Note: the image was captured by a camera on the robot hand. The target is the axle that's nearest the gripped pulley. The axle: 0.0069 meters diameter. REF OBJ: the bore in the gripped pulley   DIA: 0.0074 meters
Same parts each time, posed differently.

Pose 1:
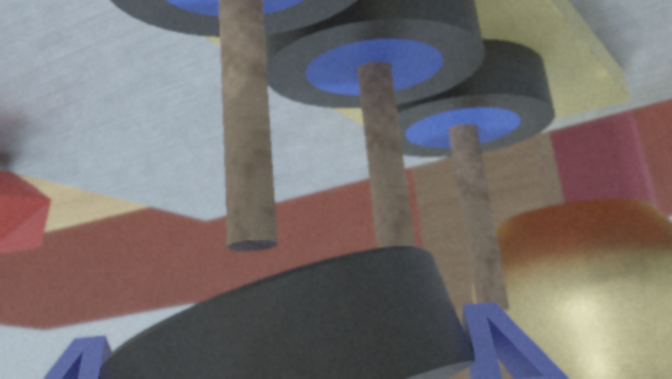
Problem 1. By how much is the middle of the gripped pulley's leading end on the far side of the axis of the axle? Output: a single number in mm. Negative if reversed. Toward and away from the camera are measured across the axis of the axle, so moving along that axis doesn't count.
-3.5
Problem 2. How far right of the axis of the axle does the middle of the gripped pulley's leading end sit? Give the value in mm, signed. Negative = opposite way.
1.9
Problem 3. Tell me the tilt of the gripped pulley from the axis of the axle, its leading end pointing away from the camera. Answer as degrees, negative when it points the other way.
1
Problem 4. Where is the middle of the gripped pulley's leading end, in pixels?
(270, 312)
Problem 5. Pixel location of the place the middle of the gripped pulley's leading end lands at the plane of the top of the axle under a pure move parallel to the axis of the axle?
(266, 239)

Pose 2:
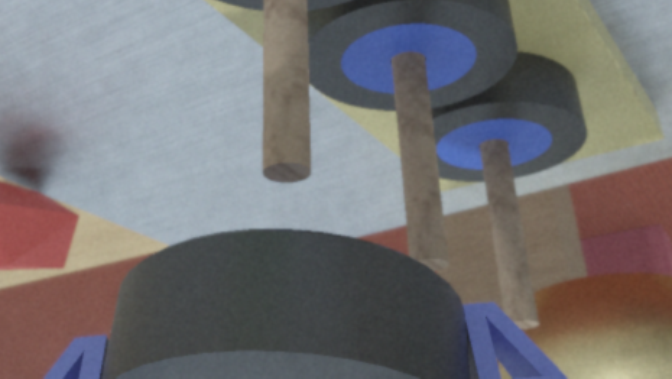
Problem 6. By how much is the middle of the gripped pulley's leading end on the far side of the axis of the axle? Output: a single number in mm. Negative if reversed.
1.2
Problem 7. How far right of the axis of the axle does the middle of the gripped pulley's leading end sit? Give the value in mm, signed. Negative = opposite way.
0.3
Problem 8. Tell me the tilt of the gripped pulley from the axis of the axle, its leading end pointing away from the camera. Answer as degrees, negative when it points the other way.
8
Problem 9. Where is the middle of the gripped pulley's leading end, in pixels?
(290, 310)
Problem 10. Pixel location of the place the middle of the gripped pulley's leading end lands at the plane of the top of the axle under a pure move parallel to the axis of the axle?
(289, 176)

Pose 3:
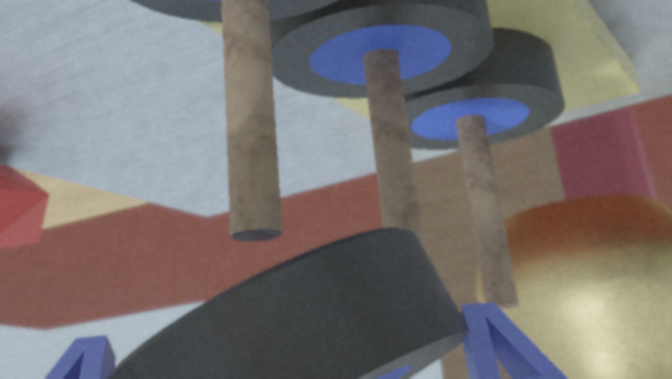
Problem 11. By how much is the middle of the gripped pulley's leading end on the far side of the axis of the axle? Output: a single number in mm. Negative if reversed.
2.4
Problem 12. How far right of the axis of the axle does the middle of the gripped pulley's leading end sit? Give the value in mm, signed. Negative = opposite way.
0.4
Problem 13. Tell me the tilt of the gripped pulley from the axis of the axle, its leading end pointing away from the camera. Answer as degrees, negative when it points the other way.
3
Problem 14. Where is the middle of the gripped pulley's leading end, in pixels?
(263, 313)
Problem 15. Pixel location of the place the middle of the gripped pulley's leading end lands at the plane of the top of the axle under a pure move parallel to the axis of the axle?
(259, 239)
